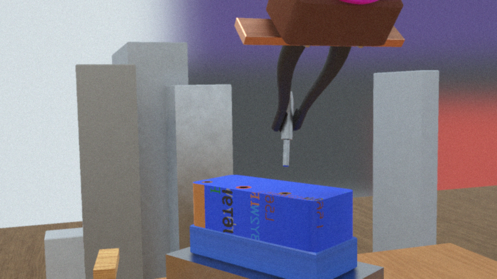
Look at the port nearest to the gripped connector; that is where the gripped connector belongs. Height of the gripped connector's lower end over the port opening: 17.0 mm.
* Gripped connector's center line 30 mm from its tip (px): [287, 121]
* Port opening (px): [285, 193]
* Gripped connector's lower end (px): [285, 166]

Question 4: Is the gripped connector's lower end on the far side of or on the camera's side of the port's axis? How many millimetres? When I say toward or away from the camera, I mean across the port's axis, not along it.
Unclear from this view: somewhere between 2.0 mm to the far side and 16.0 mm to the far side. A closer look or another angle would help.
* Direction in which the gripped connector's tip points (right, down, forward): [-0.05, 0.99, -0.14]
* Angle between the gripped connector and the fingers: 52.7°
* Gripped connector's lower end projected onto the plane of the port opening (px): [286, 192]

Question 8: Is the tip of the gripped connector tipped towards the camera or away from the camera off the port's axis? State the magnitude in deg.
Towards, 13.9°

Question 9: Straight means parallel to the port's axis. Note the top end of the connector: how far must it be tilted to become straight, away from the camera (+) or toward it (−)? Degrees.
-13.9°

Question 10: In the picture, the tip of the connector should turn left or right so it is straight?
right

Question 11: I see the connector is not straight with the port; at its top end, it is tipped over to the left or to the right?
It is tipped to the right.
